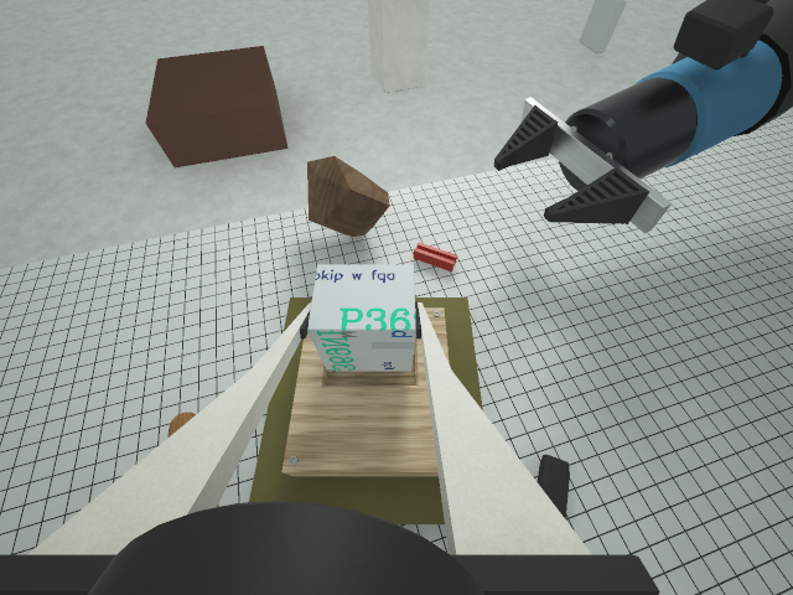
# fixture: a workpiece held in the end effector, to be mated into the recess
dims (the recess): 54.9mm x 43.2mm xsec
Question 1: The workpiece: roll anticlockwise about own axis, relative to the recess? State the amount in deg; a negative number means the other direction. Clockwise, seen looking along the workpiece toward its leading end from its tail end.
0
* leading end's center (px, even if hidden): (370, 341)
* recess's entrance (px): (371, 351)
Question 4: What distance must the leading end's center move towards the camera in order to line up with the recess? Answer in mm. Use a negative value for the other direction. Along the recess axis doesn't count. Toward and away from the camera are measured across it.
+2
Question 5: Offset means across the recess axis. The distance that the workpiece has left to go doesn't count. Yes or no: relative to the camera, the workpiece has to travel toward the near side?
Yes
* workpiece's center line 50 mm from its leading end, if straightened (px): (364, 298)
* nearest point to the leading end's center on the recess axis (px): (370, 345)
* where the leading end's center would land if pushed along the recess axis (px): (371, 347)
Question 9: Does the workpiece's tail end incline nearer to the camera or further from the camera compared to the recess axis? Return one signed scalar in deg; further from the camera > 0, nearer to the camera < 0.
0
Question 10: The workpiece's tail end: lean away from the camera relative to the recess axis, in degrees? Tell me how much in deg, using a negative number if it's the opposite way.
0
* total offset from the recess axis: 2 mm
